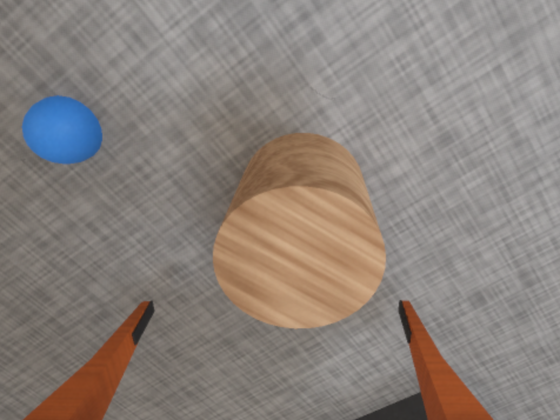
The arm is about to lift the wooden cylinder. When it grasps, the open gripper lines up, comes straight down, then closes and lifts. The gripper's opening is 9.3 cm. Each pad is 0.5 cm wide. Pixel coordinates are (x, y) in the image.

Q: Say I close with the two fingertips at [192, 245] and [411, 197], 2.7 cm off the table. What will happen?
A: It's held firmly, and lifts cleanly.
